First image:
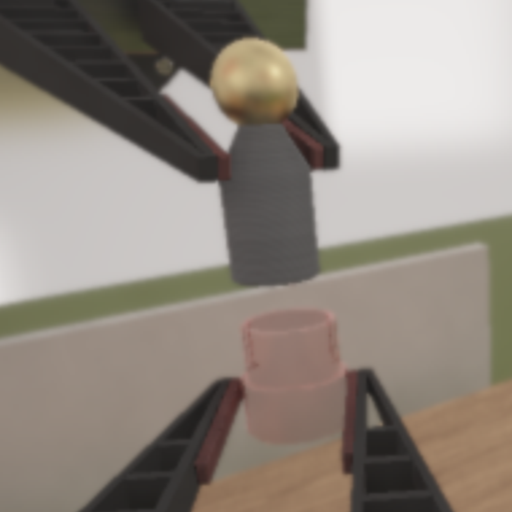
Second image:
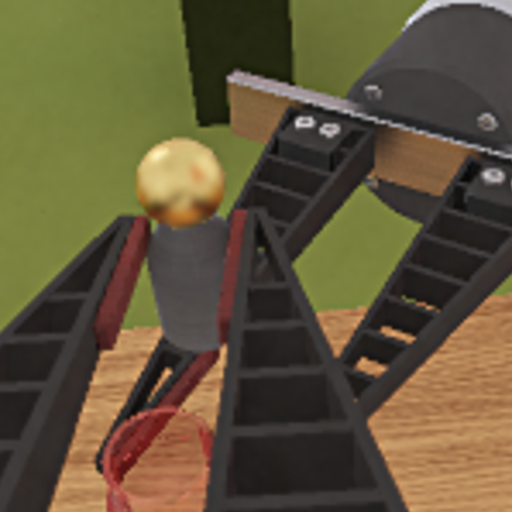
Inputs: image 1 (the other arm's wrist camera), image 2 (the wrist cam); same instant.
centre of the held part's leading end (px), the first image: (276, 277)
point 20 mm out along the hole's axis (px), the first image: (277, 226)
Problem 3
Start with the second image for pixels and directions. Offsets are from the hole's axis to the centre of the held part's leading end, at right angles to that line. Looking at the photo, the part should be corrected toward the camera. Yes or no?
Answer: Yes
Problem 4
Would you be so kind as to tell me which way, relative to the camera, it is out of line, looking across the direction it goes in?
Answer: Away from the camera
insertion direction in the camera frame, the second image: [0.02, 0.75, 0.66]
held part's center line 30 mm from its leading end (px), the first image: (256, 102)
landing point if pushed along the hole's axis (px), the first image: (284, 348)
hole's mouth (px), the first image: (288, 320)
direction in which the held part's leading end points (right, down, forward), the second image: [0.02, 0.76, 0.65]
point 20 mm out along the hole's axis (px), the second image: (140, 385)
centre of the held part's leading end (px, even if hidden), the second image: (205, 319)
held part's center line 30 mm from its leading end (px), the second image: (183, 195)
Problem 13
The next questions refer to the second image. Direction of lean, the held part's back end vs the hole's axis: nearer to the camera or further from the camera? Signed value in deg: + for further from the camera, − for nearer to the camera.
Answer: 1
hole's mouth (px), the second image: (159, 453)
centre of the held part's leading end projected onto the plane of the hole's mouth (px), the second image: (213, 365)
